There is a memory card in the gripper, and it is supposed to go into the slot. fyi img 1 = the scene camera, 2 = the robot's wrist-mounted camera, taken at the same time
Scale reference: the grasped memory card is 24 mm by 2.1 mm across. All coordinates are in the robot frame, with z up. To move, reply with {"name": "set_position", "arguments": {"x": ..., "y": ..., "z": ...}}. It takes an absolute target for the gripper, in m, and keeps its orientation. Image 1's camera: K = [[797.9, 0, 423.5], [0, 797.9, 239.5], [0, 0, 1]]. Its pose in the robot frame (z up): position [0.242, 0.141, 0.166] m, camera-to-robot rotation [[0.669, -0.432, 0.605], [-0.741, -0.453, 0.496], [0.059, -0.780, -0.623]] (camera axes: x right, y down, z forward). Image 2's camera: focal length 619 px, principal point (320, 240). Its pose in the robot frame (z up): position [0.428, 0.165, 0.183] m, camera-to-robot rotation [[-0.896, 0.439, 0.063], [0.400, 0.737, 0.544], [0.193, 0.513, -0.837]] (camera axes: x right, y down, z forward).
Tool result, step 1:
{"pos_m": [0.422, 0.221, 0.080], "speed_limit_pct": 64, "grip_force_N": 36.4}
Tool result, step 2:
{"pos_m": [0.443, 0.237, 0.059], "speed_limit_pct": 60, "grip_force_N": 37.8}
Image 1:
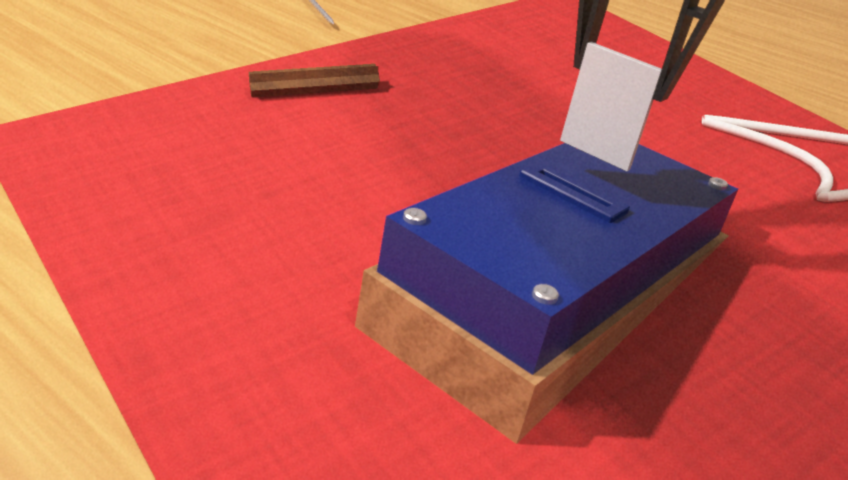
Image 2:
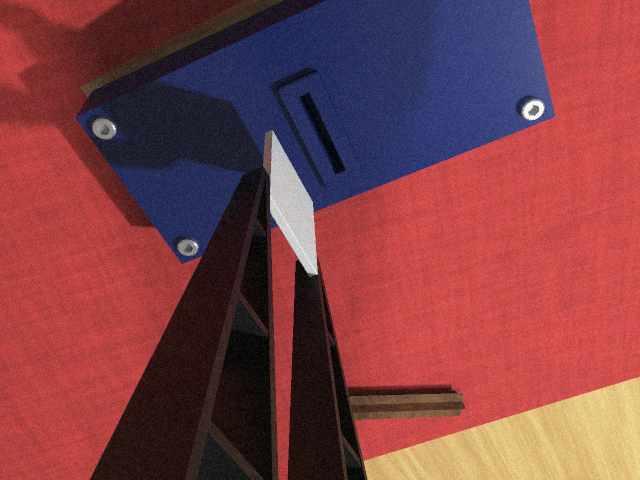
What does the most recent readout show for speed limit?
60%
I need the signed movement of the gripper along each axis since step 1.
[0.021, 0.016, -0.021]
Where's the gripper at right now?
[0.443, 0.237, 0.059]
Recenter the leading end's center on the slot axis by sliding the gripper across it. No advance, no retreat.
{"name": "set_position", "arguments": {"x": 0.433, "y": 0.235, "z": 0.061}}
